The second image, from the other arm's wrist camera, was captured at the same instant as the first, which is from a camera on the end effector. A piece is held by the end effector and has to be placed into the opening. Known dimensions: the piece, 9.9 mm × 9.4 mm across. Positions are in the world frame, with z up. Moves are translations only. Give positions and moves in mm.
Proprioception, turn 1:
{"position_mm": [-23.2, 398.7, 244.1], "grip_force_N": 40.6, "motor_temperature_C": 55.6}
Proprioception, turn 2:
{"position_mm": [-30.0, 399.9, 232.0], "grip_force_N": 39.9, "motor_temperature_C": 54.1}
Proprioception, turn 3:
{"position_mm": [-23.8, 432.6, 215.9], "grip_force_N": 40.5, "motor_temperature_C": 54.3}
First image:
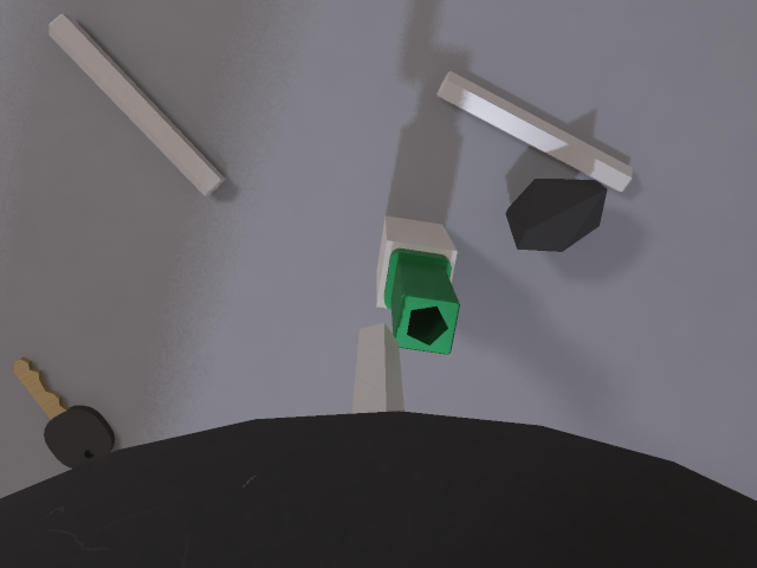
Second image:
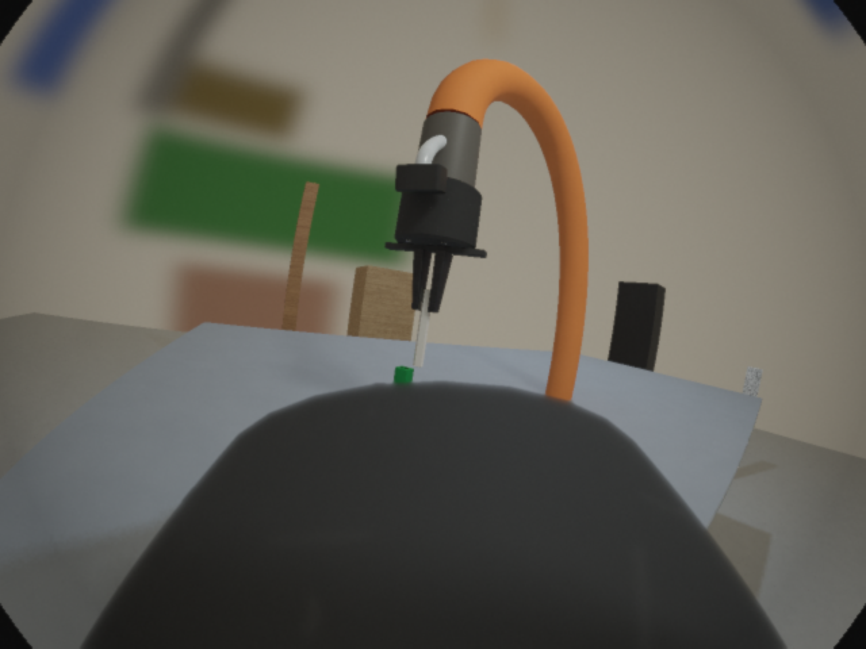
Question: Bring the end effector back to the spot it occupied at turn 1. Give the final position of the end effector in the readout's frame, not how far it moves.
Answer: [-23.2, 398.7, 244.1]

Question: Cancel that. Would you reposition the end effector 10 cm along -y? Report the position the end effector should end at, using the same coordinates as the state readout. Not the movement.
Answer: [-23.8, 332.6, 215.9]
